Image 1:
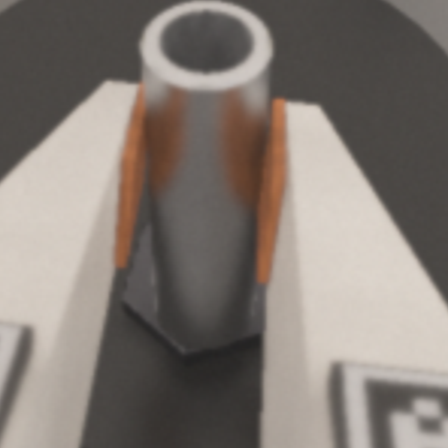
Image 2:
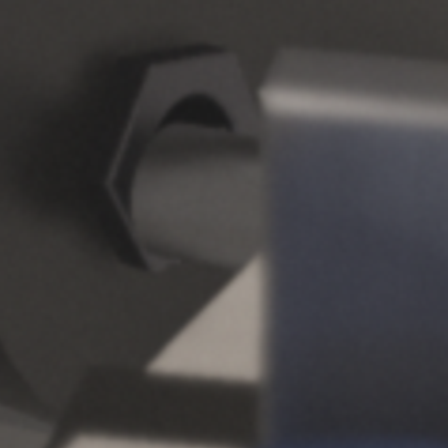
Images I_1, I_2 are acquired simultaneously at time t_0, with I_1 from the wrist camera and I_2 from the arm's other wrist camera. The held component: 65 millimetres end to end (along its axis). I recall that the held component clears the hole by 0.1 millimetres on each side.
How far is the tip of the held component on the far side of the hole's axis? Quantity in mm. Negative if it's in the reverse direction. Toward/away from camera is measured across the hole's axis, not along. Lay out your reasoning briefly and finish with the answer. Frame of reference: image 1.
Image 1: leading end at (204, 307), hole at (206, 274)
Image 2: leading end at (171, 190), hole at (195, 160)
Let g be the gap along the axis, d the offset away from image 1's camera, and s the offset to the right in image 1
s ≈ -0.6 mm
In image 1 it looks -6.0 mm out along the axis: 0.47 g + 0.88 d = -6.0
In image 2 it looks -2.0 mm out along the axis: 0.77 g + 0.51 d + 0.37 s = -2.0
Solving: g = 3.4 mm, d = -8.6 mm
So: -8.6
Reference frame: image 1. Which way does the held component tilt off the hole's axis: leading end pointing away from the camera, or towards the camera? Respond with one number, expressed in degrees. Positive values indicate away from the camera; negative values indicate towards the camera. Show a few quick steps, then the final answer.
If it were straight, the held component would be seen about 26° from end-on
It's seen about 34° from end-on
Its back end leans 34 - 26 = 8° away from the camera, so its leading end points towards the camera
So: -8
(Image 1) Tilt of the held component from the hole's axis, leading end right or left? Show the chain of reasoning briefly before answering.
Leading end at (204, 307)
50 mm back along its center line: (206, 115)
If it were straight, that would be at (198, 154)
The difference has a component of 9.8 px right
At about 6.89 px/mm, that's 9.8 / 6.89 = 1.4 mm
Its back end leans asin(1.4 / 50) = 2° that way, so its leading end points left
So: left
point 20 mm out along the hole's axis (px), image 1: (204, 220)
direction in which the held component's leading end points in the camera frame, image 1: [-0.01, 0.64, 0.77]
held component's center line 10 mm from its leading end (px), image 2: (237, 203)
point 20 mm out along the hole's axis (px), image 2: (311, 191)
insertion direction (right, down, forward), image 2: [-0.86, -0.25, 0.45]
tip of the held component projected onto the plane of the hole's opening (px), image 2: (152, 185)
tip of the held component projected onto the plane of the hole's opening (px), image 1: (205, 315)
